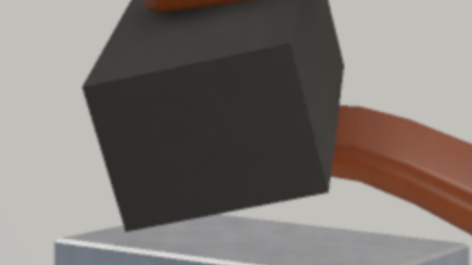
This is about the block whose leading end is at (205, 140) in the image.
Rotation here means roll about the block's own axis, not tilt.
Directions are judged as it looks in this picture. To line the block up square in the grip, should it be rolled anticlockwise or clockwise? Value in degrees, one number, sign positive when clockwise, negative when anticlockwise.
4.3
